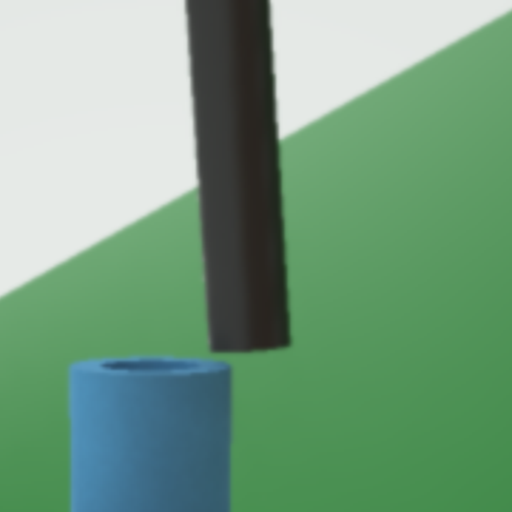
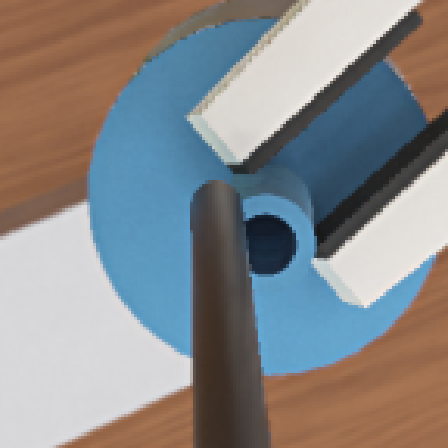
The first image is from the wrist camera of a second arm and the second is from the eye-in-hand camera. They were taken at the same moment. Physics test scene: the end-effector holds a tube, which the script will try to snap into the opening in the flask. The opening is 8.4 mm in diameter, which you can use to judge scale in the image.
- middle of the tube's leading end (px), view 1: x=250, y=348
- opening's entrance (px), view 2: x=265, y=244
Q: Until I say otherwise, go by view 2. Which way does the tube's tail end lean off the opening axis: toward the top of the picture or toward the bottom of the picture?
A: down
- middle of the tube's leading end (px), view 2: x=216, y=206
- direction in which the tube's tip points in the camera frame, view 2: [-0.05, -0.34, 0.94]
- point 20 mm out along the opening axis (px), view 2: x=264, y=273
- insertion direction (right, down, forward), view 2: [-0.01, -0.28, 0.96]
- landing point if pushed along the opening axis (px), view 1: x=249, y=363
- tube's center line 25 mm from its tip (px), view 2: x=219, y=251
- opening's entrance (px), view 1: x=150, y=365
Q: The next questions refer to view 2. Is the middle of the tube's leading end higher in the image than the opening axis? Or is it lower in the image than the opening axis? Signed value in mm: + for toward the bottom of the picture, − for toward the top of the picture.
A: -5.4
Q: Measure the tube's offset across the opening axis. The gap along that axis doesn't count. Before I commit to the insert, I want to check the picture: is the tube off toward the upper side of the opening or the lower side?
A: It's off toward the upper side in the picture.
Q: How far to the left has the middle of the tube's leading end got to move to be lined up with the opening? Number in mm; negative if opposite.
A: -6.4
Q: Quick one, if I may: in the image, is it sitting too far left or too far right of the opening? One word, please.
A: left
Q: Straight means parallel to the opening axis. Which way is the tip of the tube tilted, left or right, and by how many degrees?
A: Left, 2 degrees
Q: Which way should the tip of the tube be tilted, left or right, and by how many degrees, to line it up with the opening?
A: Right, 2 degrees
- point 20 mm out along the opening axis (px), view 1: x=150, y=116
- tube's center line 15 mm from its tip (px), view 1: x=238, y=164
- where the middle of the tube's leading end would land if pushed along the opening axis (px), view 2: x=216, y=204
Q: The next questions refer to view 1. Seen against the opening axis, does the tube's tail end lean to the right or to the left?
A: left
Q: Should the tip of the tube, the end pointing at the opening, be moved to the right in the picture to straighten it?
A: No
